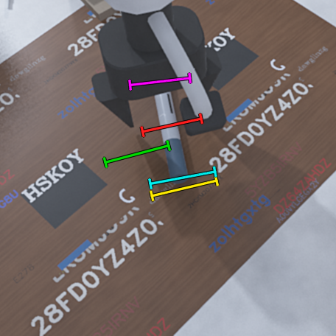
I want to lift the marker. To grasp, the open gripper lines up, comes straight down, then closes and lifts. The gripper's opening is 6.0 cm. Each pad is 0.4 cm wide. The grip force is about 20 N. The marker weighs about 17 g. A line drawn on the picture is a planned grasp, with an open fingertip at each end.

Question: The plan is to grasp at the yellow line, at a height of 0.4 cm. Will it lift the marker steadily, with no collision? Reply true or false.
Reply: false
